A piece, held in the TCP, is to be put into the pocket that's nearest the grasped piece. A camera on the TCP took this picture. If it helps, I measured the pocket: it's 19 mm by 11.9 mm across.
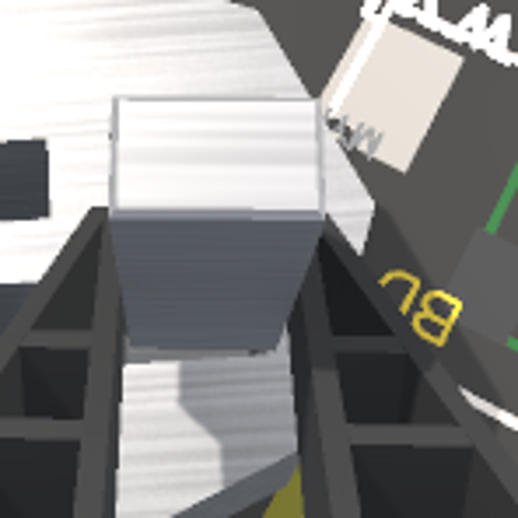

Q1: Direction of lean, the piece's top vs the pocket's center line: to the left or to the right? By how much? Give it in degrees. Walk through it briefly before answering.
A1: Leading end at (203, 307)
50 mm back along its center line: (213, 190)
If it were straight, that would be at (211, 164)
The difference has a component of 1.2 px to the right
At about 11.05 px/mm, that's 1.2 / 11.05 = 0.1 mm
Its top leans asin(0.1 / 50) = 0° that way
So: 0 deg
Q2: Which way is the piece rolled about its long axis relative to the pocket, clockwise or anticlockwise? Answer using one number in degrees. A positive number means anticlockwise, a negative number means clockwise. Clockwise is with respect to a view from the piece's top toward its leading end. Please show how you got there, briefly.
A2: Across its leading end, its midline runs from (137, 306) to (269, 308)
Matched to the pocket, that would run from (137, 312) to (268, 302)
So it's rolled about 5° clockwise
So: -5
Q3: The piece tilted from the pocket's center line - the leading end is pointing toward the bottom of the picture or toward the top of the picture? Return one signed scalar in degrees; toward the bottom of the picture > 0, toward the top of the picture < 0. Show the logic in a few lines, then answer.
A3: Leading end at (203, 307)
50 mm back along its center line: (213, 190)
If it were straight, that would be at (211, 164)
The difference has a component of 25.2 px toward the bottom of the picture
At about 10.39 px/mm, that's 25.2 / 10.39 = 2.4 mm
Its top leans asin(2.4 / 50) = 3° that way, so its leading end points toward the top of the picture
So: -3
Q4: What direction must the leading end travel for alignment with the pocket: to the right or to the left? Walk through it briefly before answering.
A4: Leading end at (203, 307), pocket at (191, 314)
Gap along the axis ≈ 9.0 mm
Pushed straight in, it lands at (201, 325)
Its miss has a component of 10.0 px to the right
Scale that way ≈ 7.6 px/mm
Offset = 10.0 / 7.6 = 1.3 mm
So: left
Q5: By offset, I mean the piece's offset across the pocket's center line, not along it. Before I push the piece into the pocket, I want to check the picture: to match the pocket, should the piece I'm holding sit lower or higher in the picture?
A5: higher
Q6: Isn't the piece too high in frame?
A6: No
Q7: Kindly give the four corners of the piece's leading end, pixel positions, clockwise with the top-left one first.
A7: (138, 269), (268, 271), (269, 346), (136, 344)
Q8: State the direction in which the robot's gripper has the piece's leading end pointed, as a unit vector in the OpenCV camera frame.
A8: [0.03, 0.39, 0.92]
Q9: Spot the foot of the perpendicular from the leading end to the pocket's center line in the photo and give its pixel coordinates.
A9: (192, 296)
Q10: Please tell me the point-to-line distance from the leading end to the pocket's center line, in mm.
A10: 1.9
